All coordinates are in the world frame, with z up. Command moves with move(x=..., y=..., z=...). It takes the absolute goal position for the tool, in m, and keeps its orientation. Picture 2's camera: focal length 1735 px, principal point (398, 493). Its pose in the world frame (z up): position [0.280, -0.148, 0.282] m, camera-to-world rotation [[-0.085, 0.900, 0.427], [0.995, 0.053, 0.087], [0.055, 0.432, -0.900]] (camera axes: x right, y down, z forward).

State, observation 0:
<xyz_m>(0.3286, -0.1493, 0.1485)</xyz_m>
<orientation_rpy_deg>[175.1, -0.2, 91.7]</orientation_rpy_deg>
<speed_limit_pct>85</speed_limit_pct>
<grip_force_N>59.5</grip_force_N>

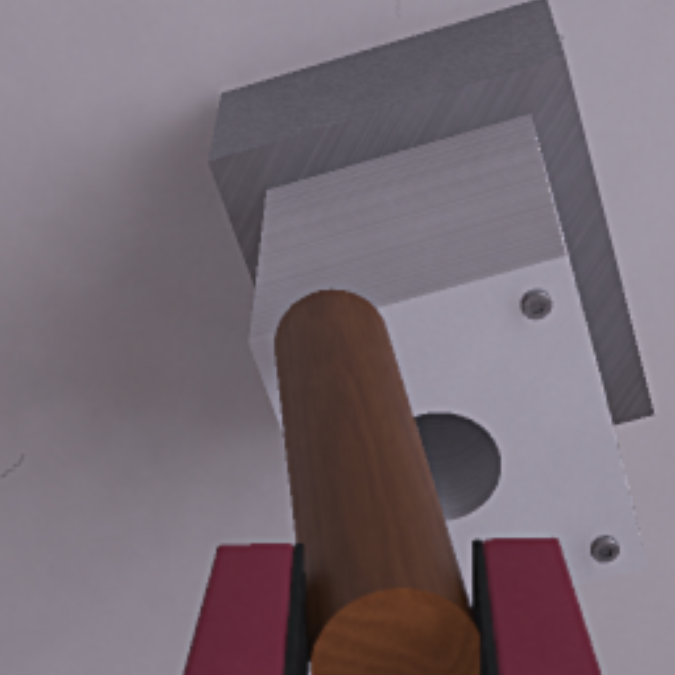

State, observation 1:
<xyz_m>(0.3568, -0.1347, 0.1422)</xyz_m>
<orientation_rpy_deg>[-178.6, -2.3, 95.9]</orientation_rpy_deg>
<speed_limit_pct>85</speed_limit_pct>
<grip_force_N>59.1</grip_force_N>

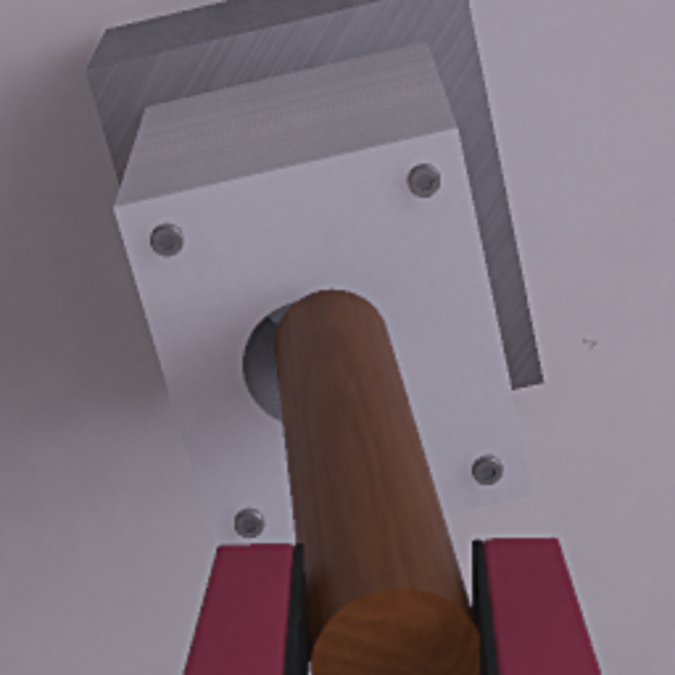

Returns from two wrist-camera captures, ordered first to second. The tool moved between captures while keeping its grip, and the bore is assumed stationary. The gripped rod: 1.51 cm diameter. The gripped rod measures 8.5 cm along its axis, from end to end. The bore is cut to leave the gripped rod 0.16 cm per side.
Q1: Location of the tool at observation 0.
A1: (0.3286, -0.1493, 0.1485)
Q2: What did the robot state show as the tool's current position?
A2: (0.3568, -0.1347, 0.1422)
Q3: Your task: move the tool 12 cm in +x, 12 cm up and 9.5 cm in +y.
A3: move(x=0.4768, y=-0.0397, z=0.2622)
